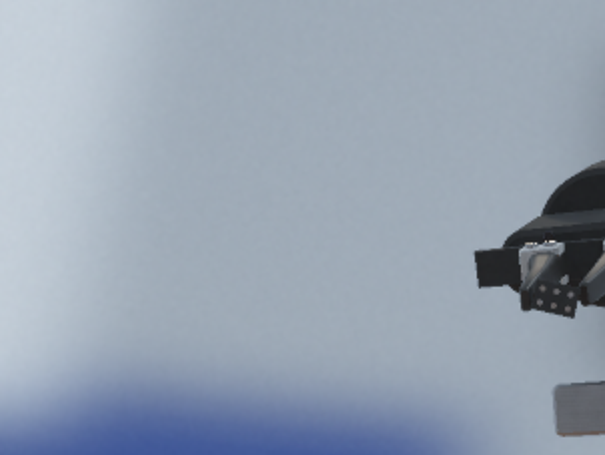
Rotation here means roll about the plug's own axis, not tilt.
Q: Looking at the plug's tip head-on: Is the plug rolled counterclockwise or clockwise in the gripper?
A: clockwise
